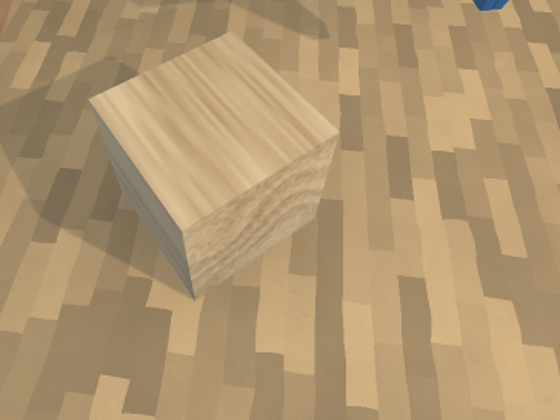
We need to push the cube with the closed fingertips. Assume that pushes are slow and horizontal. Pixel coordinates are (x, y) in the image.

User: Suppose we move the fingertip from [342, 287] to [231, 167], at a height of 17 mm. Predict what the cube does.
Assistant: It slides, and turns counterclockwise by about 30° (seen from above).
